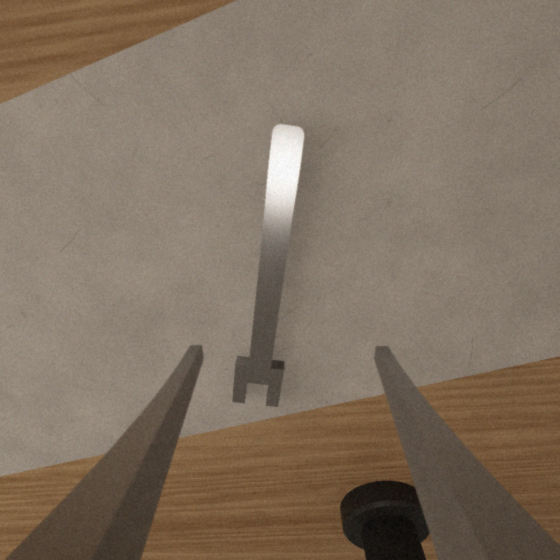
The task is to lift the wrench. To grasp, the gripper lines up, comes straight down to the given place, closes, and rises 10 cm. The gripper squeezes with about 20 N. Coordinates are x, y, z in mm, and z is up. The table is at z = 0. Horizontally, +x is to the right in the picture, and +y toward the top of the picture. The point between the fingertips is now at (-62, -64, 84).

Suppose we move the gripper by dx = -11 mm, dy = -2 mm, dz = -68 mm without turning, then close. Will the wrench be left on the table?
Yes

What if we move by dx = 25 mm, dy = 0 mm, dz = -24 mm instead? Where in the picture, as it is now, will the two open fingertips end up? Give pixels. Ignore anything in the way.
(262, 323) and (412, 323)

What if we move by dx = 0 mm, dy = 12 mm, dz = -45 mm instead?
(220, 284) and (357, 283)

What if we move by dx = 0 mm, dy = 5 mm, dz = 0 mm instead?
(201, 342) and (376, 342)

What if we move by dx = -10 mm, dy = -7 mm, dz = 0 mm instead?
(183, 362) and (351, 363)
